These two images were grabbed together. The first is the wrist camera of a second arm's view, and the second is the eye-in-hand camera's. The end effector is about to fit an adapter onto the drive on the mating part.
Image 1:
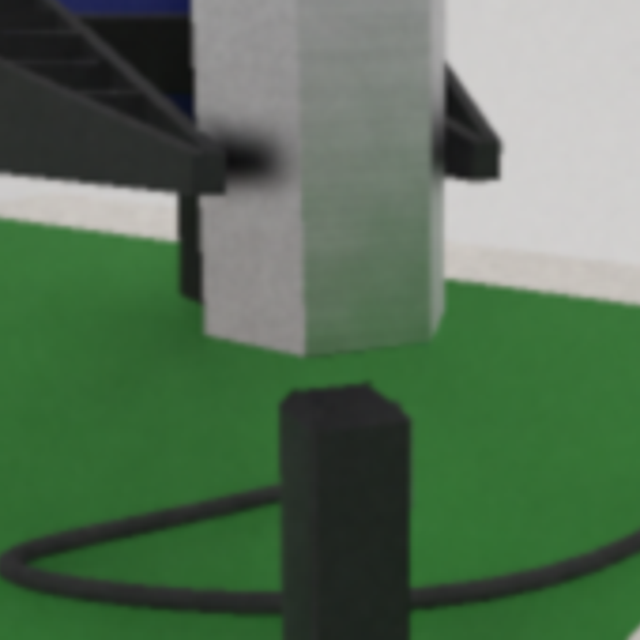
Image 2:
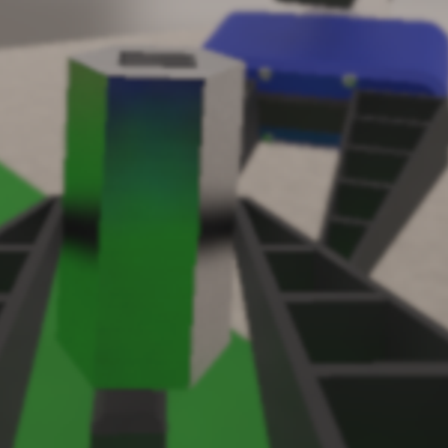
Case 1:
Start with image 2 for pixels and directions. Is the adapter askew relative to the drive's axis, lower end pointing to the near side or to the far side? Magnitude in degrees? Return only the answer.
1.1° to the near side
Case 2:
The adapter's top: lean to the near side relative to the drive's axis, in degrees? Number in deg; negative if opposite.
-1.1
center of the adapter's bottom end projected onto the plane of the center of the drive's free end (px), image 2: (141, 393)
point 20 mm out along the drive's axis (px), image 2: (133, 280)
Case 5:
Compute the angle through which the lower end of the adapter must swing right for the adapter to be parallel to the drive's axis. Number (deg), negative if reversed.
1.0
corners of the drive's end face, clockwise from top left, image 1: (287, 388), (369, 380), (402, 402), (317, 412)
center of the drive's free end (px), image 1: (344, 395)
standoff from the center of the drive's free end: 9.0 mm
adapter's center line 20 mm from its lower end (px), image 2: (149, 225)
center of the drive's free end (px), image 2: (130, 395)
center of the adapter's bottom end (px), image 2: (143, 342)
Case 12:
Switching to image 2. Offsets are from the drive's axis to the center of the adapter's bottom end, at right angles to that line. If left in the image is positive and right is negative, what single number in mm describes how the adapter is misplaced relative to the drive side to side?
-1.9 mm
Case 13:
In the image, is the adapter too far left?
No
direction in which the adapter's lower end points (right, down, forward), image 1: [-0.01, 0.96, 0.28]
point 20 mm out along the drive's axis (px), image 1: (343, 229)
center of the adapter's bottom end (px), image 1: (329, 323)
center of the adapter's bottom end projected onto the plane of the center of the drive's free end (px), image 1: (329, 398)
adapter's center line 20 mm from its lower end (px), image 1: (326, 152)
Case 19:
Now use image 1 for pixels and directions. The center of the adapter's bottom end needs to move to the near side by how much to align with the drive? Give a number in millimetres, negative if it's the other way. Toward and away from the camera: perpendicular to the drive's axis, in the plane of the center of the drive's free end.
-1.0
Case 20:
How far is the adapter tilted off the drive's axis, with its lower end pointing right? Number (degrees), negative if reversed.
0.6
